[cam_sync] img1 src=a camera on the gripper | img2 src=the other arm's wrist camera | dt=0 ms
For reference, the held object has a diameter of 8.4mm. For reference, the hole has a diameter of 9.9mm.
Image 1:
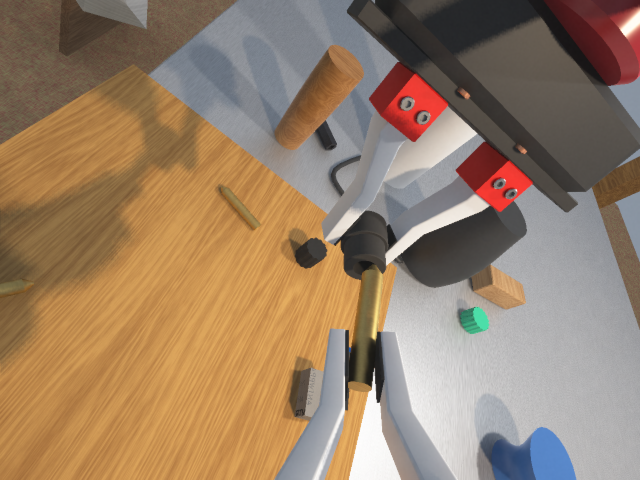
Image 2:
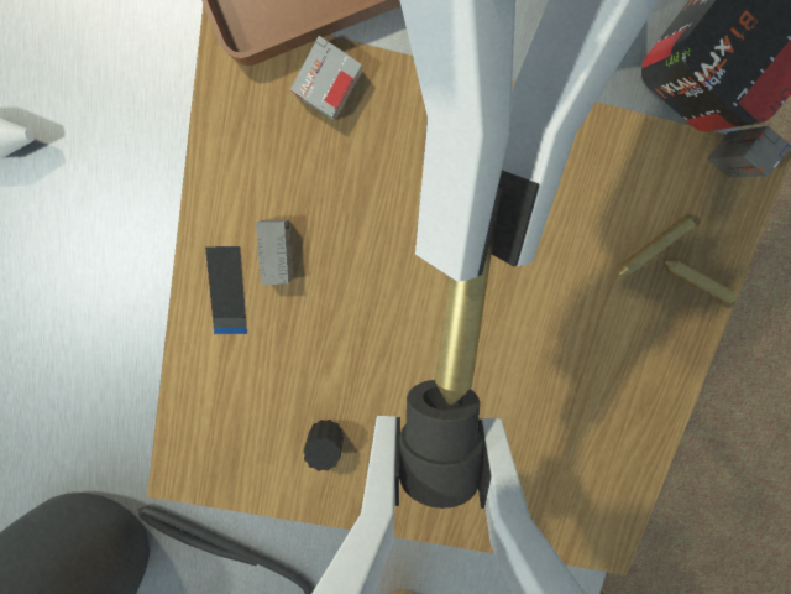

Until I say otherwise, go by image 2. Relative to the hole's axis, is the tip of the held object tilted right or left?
left

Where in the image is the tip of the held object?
[450, 402]

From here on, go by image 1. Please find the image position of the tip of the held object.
[373, 265]

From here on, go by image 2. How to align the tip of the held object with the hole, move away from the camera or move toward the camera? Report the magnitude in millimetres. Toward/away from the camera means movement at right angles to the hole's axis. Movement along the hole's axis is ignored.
6.3 mm away

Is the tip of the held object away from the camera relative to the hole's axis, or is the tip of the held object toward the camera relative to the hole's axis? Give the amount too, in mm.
6.3 mm toward

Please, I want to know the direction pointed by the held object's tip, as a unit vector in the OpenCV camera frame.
[-0.09, 0.96, 0.25]

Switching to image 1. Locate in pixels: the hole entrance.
[364, 268]

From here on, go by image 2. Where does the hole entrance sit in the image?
[443, 397]

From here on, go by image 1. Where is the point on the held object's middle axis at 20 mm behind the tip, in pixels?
[368, 309]

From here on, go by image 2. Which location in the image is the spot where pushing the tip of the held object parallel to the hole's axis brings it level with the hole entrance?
[450, 414]

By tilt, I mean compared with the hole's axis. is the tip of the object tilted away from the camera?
no

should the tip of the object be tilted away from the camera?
yes

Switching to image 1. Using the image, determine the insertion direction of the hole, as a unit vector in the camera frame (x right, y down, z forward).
[0.07, -0.73, 0.68]

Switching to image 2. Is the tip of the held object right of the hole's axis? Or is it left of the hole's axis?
right

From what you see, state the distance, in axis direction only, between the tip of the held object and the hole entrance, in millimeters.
3.0

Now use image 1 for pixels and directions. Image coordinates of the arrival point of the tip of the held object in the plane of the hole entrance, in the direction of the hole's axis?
[373, 259]

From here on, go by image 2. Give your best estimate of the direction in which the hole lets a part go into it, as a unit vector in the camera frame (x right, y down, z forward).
[-0.01, 0.93, 0.36]

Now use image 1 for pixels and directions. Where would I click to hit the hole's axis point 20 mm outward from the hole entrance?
[365, 309]

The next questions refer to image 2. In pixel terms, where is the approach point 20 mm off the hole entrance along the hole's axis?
[447, 323]

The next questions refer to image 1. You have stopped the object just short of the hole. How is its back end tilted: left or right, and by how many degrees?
Left, 8°
